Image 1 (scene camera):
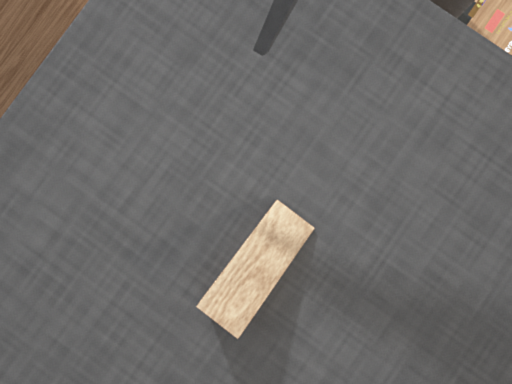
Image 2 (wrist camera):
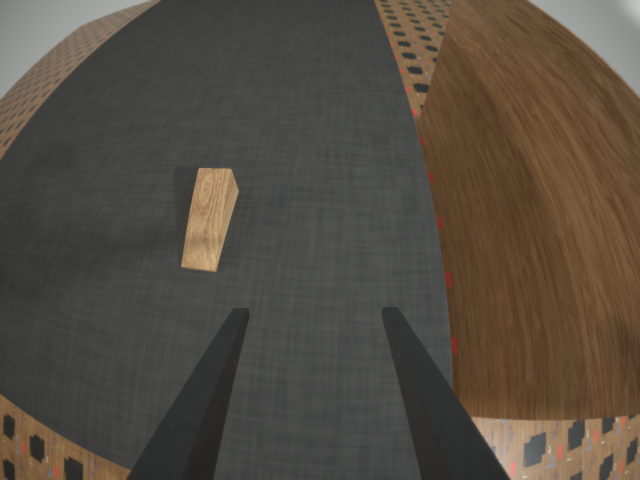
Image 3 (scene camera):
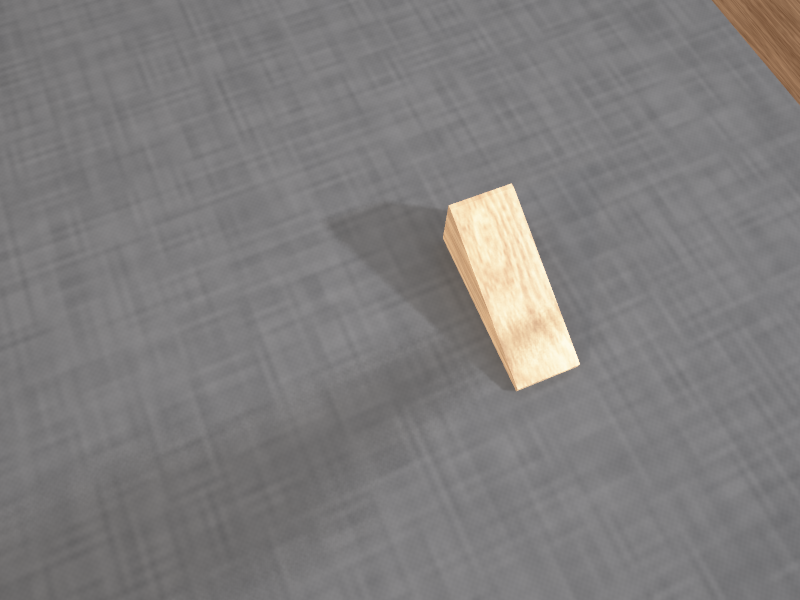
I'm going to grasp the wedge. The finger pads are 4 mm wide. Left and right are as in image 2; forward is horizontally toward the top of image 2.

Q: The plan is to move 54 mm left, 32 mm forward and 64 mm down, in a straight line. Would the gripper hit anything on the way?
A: No
